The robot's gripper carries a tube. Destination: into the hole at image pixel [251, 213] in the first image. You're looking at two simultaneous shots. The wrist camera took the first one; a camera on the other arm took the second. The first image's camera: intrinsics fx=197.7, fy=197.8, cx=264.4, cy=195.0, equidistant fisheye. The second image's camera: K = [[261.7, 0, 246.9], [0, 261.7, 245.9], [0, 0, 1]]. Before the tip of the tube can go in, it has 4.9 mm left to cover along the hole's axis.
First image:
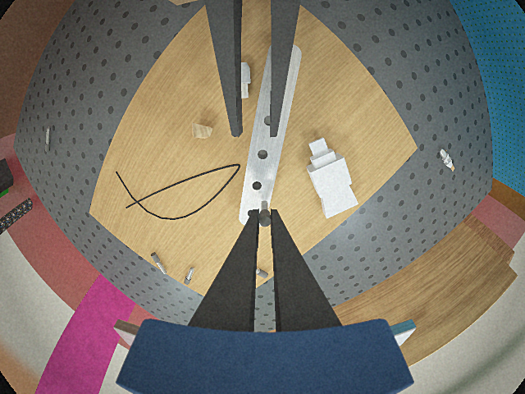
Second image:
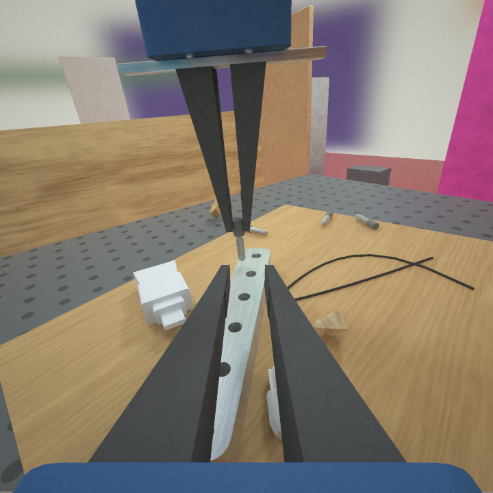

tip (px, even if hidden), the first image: (264, 202)
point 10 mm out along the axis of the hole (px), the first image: (251, 218)
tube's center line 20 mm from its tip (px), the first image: (264, 209)
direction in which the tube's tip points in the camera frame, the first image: [-0.01, -0.33, 0.94]
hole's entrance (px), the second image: (256, 255)
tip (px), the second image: (242, 260)
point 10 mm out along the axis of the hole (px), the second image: (255, 247)
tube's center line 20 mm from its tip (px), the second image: (240, 243)
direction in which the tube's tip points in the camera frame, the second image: [0.08, 0.84, 0.54]
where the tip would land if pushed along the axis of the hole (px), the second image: (242, 265)
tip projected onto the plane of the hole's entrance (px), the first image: (264, 200)

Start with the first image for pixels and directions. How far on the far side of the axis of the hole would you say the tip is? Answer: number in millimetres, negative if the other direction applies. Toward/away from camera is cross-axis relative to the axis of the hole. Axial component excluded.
-17.3

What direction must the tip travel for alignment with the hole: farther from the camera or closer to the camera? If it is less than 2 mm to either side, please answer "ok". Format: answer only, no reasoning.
farther

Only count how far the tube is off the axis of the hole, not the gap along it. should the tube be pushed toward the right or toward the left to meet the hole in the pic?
toward the left

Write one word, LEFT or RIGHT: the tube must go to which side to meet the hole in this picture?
LEFT

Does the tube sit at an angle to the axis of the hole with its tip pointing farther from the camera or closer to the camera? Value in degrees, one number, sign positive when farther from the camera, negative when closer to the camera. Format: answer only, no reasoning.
+6

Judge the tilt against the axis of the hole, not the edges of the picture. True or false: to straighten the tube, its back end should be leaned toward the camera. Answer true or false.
false

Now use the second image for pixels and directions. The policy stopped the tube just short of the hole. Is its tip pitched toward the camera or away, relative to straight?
Its tip is pitched away from the camera.
